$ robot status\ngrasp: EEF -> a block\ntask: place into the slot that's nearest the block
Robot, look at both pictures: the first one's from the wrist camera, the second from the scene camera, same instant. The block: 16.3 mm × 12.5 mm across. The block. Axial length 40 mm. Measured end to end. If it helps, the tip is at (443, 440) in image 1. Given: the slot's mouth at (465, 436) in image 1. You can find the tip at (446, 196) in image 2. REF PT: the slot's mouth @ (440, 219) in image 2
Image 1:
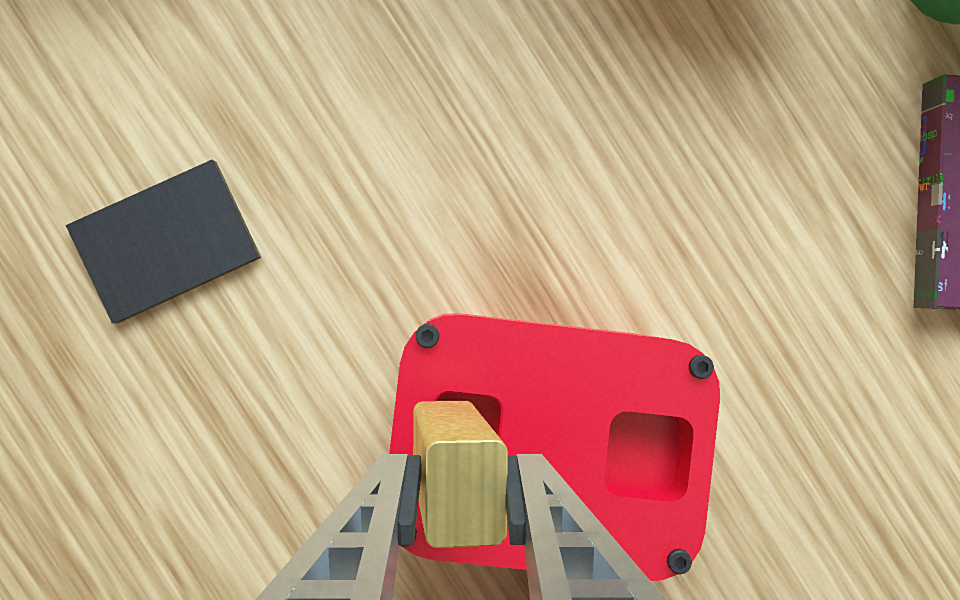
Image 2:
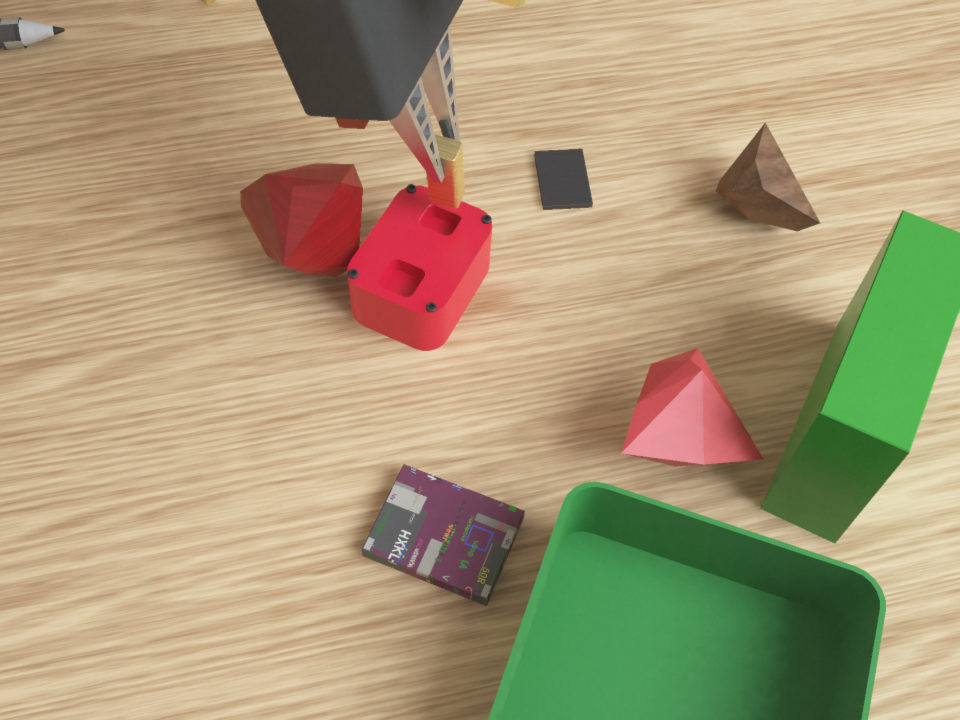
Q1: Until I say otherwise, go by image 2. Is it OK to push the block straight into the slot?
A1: No. Swing the block's rear end 3° right and 4° away from the camera, pivoting on its tip. Turn it 6° clockwise, as seen from its rear end. Shift the block 3.4 mm left and 3.8 mm toward the camera. Then slide it straight in.

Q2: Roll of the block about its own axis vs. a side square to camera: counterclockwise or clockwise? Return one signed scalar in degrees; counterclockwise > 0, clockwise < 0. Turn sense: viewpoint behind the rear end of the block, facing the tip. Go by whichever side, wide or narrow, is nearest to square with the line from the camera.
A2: -24
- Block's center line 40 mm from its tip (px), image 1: (466, 493)
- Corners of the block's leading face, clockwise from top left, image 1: (413, 401), (474, 400), (473, 479), (412, 480)
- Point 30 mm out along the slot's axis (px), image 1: (469, 465)
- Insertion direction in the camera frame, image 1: [-0.05, 0.01, 1.00]
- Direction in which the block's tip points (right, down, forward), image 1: [-0.14, -0.02, 0.99]
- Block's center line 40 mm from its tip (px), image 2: (443, 147)
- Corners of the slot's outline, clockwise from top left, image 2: (430, 203), (462, 216), (449, 236), (417, 223)
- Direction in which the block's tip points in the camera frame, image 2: [0.02, 0.45, 0.89]
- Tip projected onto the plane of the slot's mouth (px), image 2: (446, 214)
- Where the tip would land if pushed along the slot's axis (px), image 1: (443, 428)

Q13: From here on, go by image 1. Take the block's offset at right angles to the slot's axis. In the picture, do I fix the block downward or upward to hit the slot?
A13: Fix it downward in the picture.

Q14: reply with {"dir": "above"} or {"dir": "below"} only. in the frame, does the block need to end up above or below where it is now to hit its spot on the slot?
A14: {"dir": "below"}

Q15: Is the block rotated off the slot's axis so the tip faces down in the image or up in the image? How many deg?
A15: Up, 1°
